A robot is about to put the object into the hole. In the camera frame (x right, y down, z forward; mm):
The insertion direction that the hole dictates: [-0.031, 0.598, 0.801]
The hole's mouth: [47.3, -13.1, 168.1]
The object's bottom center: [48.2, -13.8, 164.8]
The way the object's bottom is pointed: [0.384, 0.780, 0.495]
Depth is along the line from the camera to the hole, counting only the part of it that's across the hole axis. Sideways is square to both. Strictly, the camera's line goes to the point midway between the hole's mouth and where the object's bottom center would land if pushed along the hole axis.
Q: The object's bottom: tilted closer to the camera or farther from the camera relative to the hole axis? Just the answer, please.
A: closer
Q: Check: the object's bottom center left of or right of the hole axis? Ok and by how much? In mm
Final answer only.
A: 1 mm right
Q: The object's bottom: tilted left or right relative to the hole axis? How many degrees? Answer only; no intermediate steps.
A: 31° right
